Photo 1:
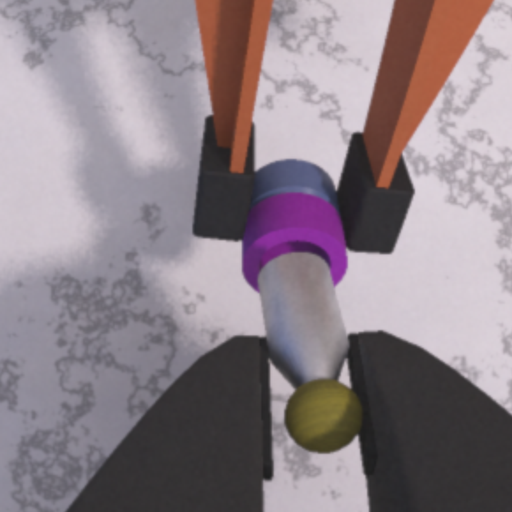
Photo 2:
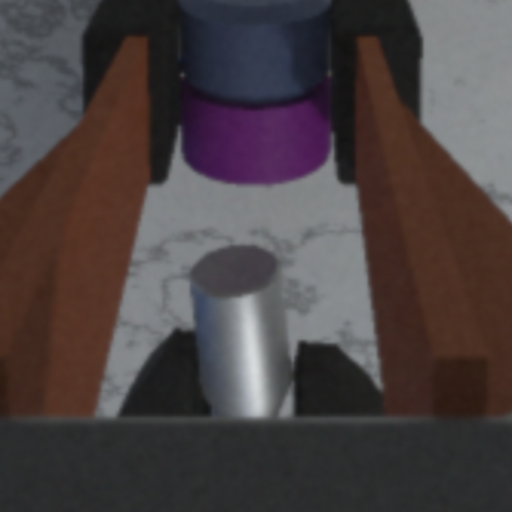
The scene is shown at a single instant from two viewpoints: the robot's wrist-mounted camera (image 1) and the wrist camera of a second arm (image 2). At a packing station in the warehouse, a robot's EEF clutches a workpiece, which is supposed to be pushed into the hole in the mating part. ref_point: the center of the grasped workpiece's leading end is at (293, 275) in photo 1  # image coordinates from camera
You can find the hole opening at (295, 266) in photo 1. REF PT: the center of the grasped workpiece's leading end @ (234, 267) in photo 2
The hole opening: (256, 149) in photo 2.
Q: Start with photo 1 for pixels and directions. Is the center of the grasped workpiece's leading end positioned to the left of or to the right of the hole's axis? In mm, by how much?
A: 0.4 mm left
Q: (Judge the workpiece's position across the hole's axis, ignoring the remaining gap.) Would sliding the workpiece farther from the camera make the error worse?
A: No
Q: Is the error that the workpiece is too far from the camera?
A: No
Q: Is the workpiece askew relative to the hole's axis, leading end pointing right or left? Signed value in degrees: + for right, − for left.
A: -6
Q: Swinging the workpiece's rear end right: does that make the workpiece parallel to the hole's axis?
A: No
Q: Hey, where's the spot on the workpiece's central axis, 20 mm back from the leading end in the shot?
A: (313, 368)
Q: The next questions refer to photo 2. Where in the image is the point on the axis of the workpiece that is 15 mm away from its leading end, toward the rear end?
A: (245, 369)
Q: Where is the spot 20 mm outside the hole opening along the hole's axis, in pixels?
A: (256, 279)
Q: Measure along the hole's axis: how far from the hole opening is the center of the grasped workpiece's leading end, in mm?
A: 12.1 mm
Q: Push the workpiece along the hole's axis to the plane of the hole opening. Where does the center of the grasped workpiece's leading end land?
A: (233, 183)
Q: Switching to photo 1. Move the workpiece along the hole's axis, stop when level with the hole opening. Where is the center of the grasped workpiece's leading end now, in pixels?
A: (290, 229)
